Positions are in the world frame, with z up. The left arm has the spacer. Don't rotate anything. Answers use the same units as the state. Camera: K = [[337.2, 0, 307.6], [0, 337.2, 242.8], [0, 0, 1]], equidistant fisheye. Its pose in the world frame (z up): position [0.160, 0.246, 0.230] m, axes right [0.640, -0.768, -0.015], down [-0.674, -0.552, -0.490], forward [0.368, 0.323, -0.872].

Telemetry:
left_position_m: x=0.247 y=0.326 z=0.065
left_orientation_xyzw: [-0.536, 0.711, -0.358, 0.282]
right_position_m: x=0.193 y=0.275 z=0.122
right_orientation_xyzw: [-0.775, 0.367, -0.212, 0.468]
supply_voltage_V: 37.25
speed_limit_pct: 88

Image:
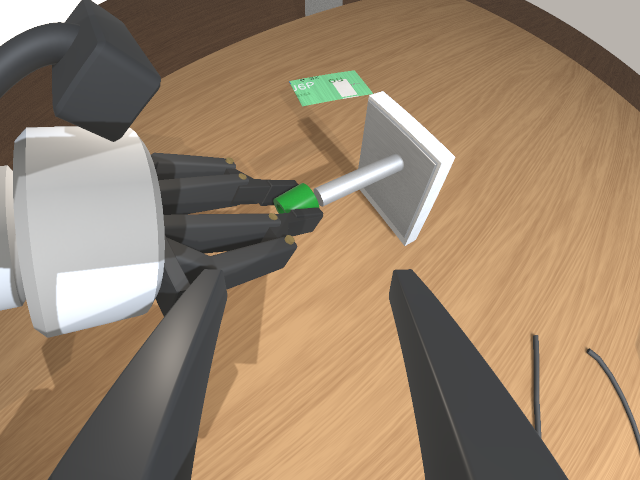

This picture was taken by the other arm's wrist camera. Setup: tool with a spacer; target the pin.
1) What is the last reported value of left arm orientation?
[-0.536, 0.711, -0.358, 0.282]

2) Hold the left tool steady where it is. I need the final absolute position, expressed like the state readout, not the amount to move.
x=0.247 y=0.326 z=0.065
